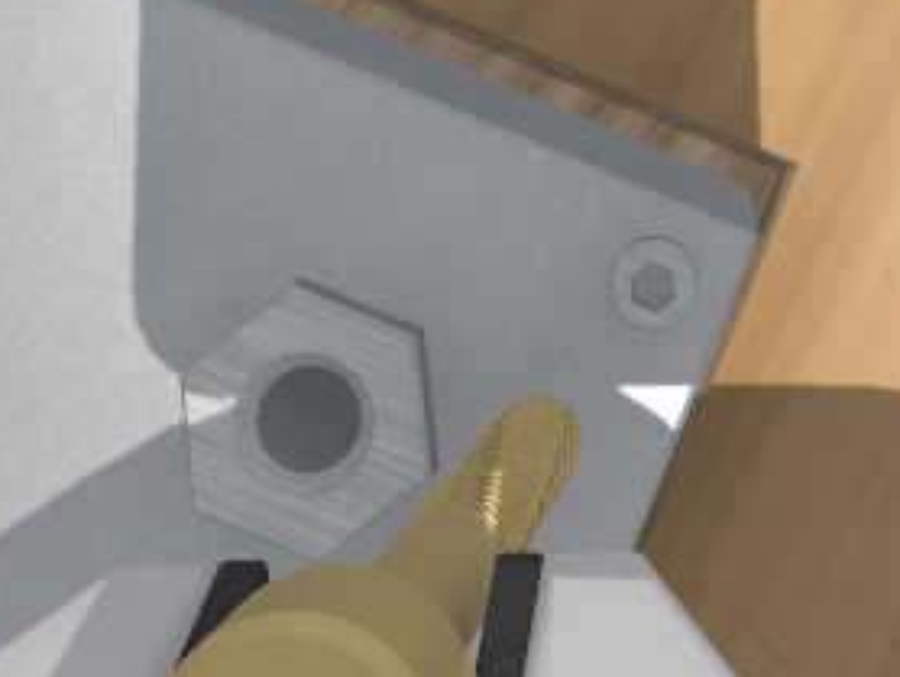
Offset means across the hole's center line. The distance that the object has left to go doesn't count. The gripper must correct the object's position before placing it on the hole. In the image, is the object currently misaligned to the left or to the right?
To the right

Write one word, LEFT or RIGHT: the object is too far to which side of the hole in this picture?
RIGHT

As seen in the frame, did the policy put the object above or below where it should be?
Below

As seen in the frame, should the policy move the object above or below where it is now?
Above

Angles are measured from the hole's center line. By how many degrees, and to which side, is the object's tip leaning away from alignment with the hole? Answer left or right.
5 degrees, right

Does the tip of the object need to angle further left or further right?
Further left
